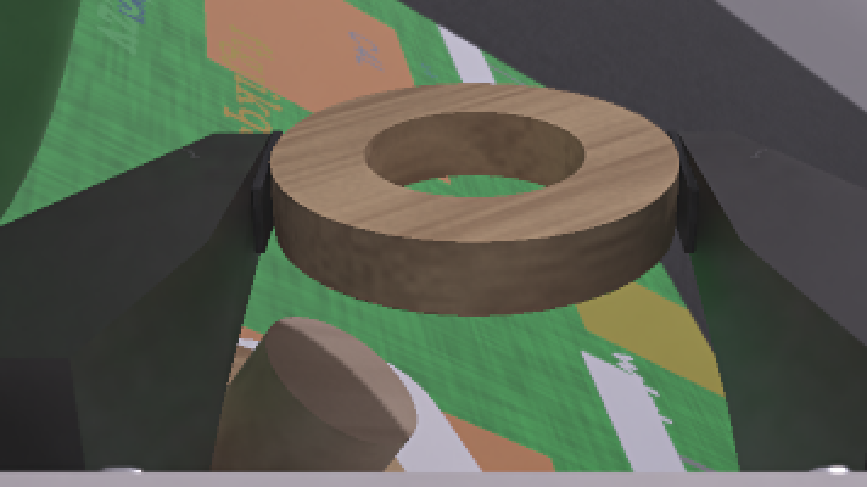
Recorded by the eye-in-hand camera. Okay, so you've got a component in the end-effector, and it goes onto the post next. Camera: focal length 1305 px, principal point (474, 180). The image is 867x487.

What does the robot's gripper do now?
Swing the component's back end 33° right and 11° farther from the camera, pivoting on its bottom. Move the component 2.2 mm closer to the camera. Then slide it straight on.
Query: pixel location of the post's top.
(343, 378)
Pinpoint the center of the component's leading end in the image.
(474, 218)
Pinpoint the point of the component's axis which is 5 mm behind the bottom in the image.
(474, 171)
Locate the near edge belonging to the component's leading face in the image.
(429, 315)
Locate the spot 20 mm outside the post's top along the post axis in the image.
(454, 230)
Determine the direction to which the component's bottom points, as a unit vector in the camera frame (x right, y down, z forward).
[0.00, 0.91, 0.40]
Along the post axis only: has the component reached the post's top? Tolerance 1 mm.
no
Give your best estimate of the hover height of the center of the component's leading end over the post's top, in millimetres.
21.4 mm
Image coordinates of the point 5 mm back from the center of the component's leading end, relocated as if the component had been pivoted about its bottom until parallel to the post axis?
(504, 179)
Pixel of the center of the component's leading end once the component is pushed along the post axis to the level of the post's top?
(356, 375)
